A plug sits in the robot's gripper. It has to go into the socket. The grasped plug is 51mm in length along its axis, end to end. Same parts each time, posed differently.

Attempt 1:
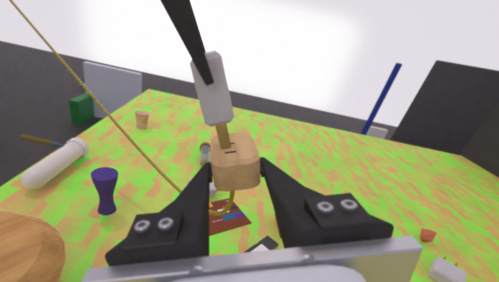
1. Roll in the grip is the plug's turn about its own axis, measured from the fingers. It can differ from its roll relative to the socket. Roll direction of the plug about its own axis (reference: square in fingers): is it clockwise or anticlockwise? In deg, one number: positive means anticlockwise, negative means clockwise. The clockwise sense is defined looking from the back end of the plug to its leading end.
0

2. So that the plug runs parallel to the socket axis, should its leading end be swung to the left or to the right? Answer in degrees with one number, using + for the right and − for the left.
-6

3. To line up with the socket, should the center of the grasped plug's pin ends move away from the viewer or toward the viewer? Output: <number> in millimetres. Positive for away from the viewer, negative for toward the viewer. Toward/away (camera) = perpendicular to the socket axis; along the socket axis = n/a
0

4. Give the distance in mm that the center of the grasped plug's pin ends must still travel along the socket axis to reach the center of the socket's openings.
3 mm

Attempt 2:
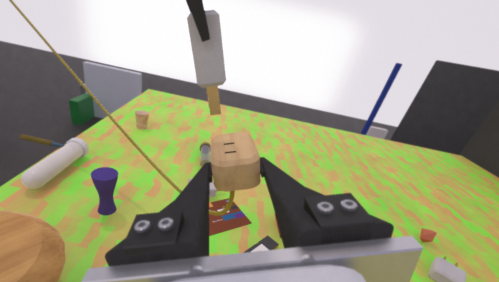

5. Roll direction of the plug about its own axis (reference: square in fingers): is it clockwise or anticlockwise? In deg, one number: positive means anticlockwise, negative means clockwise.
0

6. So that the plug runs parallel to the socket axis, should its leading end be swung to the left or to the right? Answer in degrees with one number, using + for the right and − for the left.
-1

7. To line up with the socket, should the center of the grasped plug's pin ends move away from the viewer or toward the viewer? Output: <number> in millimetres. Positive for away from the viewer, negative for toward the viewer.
-10

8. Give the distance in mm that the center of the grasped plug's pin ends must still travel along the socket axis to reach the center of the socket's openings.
20 mm

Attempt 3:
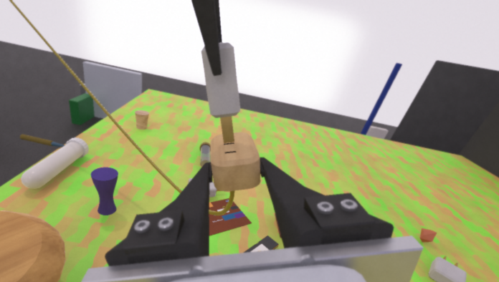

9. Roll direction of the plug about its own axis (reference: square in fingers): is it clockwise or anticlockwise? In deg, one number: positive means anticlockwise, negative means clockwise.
3

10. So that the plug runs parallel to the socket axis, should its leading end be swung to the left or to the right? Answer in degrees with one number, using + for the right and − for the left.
-1

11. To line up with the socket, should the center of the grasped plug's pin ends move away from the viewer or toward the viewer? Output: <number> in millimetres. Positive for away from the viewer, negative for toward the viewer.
0

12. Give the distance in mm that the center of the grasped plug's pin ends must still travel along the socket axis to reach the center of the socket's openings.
6 mm

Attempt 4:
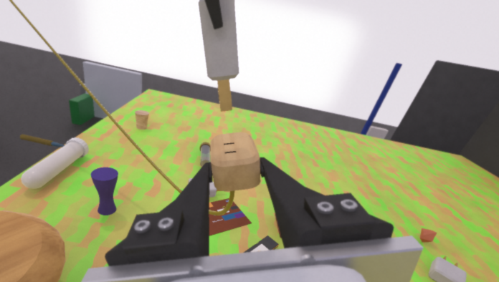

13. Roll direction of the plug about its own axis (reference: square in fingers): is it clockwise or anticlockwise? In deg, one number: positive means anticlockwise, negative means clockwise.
0

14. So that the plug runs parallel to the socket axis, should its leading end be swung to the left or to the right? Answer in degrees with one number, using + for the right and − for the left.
0

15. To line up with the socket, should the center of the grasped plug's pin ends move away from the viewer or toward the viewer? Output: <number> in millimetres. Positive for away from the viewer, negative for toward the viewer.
0

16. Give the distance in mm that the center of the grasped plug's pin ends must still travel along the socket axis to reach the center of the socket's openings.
25 mm

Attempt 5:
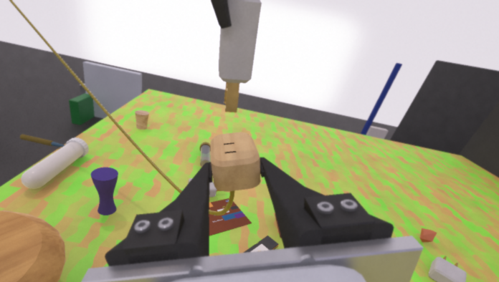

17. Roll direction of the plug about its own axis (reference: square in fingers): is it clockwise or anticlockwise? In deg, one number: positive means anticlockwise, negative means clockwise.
19

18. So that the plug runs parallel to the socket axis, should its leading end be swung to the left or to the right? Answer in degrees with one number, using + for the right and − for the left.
10

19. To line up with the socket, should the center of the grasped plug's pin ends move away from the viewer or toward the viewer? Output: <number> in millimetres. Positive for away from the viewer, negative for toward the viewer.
2

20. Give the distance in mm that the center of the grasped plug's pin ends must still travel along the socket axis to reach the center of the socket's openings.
25 mm
